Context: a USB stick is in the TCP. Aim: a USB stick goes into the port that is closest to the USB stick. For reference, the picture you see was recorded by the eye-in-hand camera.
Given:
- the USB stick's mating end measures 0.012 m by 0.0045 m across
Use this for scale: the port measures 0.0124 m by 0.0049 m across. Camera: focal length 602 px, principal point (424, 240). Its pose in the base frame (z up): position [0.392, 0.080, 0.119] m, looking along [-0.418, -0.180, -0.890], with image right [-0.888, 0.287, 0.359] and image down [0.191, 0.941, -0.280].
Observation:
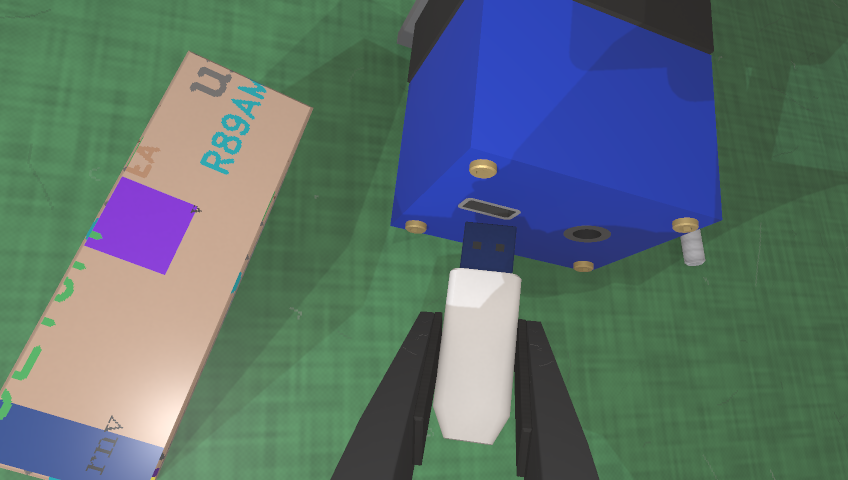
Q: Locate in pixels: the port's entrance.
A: (489, 209)

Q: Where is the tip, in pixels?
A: (490, 227)

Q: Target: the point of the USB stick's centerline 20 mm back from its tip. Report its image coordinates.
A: (481, 309)

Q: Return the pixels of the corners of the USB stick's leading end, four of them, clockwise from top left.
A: (465, 221), (516, 226), (515, 233), (465, 228)

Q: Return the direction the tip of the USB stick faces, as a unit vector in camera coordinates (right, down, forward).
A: [0.14, -0.93, 0.34]

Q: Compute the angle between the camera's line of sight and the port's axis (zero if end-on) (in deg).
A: 67°

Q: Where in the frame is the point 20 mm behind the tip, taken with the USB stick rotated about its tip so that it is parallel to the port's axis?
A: (484, 309)

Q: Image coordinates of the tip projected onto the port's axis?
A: (487, 229)

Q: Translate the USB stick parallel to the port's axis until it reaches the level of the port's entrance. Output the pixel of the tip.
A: (492, 207)

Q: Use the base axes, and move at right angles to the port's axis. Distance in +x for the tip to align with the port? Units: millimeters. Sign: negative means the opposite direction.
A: 0.0

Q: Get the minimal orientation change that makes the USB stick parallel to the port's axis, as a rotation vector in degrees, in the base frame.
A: [0, 0, 2]

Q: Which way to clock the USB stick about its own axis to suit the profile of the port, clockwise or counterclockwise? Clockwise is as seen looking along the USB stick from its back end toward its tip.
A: clockwise

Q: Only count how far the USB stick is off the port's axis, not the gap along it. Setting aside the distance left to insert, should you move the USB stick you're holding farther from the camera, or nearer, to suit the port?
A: Farther

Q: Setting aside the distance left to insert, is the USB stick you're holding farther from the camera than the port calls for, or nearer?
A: Nearer

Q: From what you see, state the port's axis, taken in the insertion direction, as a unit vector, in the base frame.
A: [-0.41, -0.91, 0.00]

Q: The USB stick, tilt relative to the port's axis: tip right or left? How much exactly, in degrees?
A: right, 2°

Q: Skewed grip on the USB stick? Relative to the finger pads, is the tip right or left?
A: right
